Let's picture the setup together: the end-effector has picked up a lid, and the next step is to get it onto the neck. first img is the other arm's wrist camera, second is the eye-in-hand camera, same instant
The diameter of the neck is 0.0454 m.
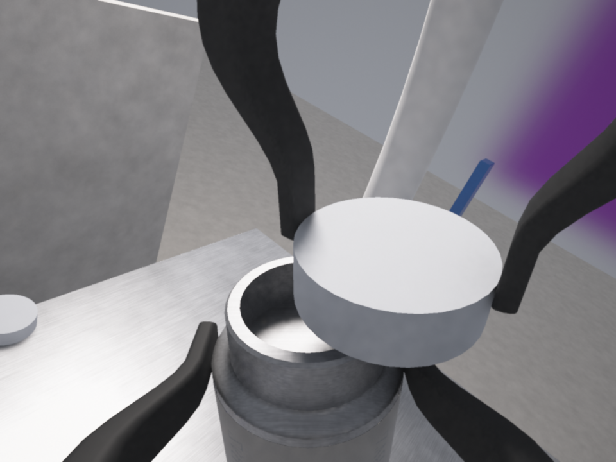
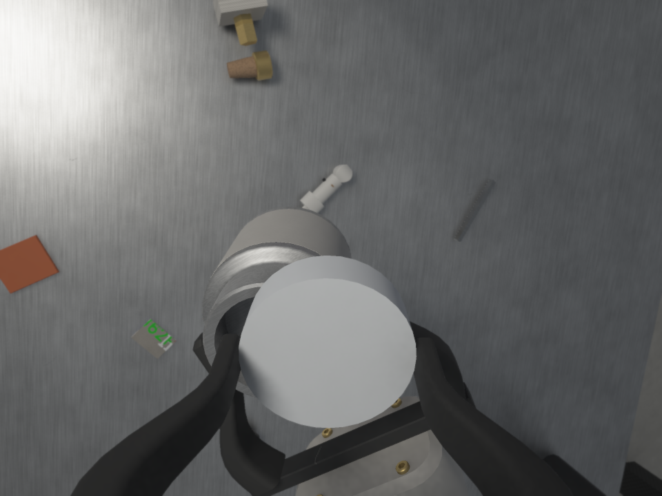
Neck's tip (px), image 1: [308, 300]
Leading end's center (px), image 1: [387, 293]
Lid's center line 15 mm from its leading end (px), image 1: [393, 246]
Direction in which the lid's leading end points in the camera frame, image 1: [-0.01, 0.85, 0.53]
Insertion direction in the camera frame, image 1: [0.00, 0.86, 0.52]
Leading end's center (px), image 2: [328, 328]
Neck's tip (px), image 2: [270, 345]
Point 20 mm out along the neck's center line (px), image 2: [260, 385]
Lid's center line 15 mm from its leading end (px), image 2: [327, 356]
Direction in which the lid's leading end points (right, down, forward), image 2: [0.00, -0.37, 0.93]
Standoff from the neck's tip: 3.8 mm
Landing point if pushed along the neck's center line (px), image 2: [328, 322]
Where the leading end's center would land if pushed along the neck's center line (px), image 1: [385, 304]
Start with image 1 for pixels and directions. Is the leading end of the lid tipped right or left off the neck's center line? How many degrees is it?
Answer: Left, 1°
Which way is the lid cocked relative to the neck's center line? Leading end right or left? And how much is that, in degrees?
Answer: Left, 1°
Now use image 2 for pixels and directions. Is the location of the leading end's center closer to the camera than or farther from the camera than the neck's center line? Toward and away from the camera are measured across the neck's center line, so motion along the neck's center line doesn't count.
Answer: Closer
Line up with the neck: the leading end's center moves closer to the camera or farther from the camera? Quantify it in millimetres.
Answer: Farther, 12.2 mm
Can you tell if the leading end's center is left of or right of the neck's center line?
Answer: Right
